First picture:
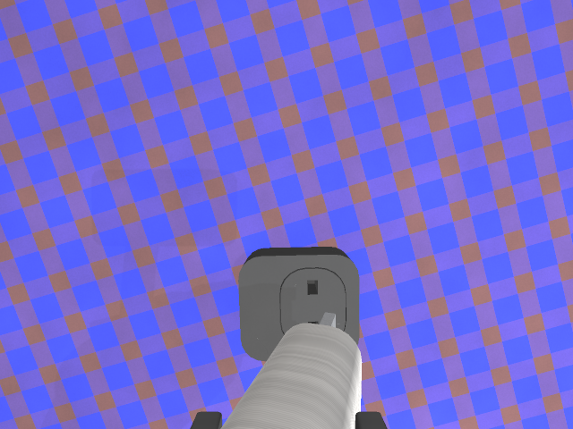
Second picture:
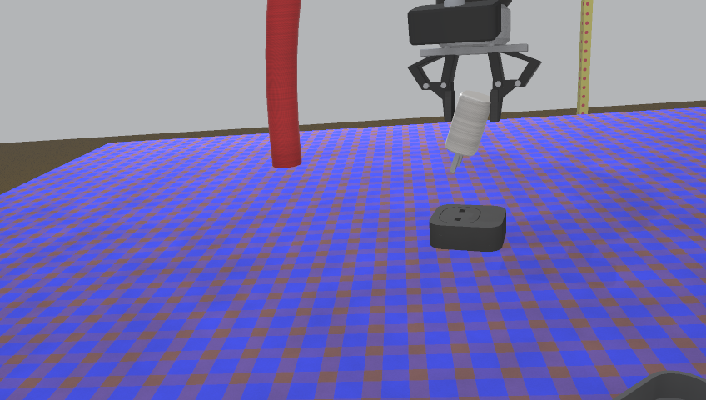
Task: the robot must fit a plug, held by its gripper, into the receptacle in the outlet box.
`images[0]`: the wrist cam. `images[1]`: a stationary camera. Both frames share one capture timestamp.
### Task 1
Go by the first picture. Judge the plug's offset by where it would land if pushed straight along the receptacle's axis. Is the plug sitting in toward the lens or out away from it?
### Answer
in

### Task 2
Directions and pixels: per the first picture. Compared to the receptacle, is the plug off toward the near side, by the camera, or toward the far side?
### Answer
Toward the near side, 0.9 mm.

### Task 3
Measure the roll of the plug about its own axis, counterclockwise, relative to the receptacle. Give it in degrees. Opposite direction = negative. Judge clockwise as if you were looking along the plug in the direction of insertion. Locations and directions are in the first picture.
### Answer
-1

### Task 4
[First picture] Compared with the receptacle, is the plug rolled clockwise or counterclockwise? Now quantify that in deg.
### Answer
1° clockwise

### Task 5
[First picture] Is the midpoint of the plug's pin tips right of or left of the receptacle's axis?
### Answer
right

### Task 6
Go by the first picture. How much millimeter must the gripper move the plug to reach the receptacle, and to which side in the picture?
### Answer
3.5 mm to the left
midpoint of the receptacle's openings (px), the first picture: (312, 308)
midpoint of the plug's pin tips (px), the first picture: (330, 348)
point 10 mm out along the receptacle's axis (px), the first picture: (314, 316)
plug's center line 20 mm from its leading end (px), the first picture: (318, 381)
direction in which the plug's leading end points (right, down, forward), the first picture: [0.31, -0.10, 0.95]
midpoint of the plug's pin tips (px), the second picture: (454, 168)
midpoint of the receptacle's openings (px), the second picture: (460, 214)
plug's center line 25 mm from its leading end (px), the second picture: (463, 141)
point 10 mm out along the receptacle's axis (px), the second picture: (459, 204)
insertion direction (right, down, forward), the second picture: [0.07, 0.95, 0.31]
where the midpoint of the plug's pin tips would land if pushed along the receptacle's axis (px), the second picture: (456, 215)
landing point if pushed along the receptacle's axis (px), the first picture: (319, 305)

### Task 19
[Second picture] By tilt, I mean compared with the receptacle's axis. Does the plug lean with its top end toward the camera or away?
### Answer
toward
